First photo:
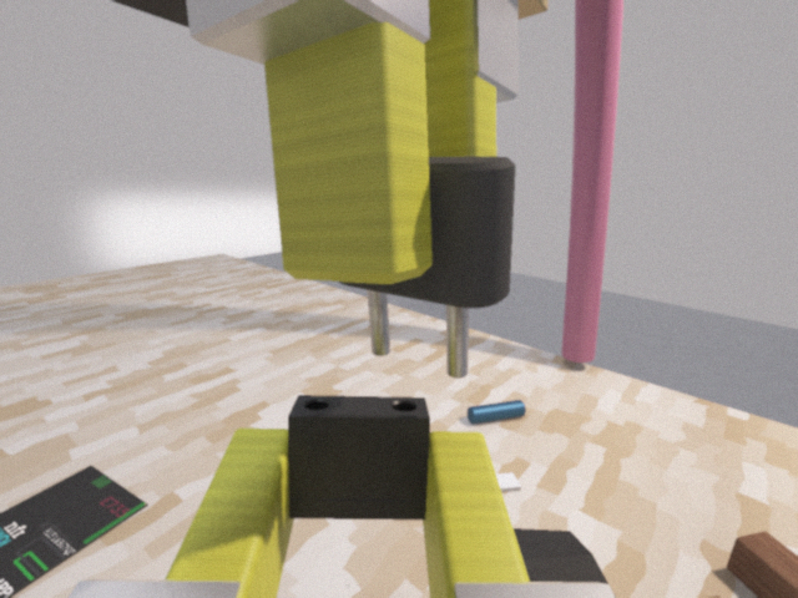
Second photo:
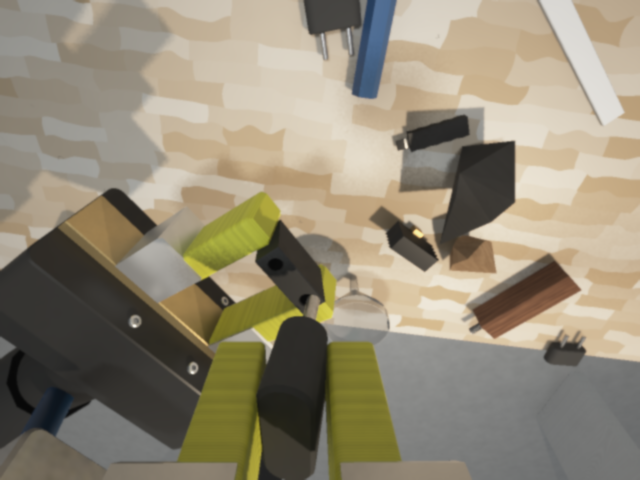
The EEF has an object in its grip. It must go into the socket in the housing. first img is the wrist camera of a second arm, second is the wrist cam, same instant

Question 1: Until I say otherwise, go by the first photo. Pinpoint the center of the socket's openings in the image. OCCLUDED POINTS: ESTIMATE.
(360, 405)
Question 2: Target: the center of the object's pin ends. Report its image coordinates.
(417, 363)
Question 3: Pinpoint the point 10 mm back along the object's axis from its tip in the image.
(415, 321)
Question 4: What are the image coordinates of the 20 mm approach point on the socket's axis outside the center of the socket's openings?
(362, 315)
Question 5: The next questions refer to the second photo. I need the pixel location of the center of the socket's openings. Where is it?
(291, 283)
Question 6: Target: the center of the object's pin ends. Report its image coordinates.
(313, 320)
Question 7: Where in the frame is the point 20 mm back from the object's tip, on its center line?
(303, 366)
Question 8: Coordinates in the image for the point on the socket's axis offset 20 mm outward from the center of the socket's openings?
(291, 320)
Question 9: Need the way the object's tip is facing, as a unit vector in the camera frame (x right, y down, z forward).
[0.16, -0.47, 0.87]
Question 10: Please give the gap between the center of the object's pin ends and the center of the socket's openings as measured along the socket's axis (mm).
9.5
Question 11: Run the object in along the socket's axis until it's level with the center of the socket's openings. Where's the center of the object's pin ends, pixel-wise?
(312, 303)
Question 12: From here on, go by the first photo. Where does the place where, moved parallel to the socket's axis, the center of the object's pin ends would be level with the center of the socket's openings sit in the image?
(415, 404)
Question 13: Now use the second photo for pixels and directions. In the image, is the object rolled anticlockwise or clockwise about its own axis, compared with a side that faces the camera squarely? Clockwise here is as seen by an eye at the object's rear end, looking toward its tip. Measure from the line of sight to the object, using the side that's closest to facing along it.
anticlockwise
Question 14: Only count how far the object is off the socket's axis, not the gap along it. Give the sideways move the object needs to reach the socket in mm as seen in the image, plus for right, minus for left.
-7.3 mm
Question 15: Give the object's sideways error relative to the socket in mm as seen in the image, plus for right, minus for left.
+7.3 mm
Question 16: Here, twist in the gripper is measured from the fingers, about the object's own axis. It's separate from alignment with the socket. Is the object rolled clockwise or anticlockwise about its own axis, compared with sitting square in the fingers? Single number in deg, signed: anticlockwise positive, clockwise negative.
1
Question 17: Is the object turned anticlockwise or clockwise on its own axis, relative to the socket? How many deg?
35° clockwise
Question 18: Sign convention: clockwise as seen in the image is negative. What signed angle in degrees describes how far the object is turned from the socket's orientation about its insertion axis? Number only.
-35
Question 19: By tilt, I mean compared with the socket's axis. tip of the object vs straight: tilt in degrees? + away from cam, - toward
-2°
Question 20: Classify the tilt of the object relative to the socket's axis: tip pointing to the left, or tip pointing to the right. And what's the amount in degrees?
12° right
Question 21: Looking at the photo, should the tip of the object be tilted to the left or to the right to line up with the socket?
To the left.
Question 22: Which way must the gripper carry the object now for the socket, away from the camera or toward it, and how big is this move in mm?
Toward the camera, 9.6 mm.
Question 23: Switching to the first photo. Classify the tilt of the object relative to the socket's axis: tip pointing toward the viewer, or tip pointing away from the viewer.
away
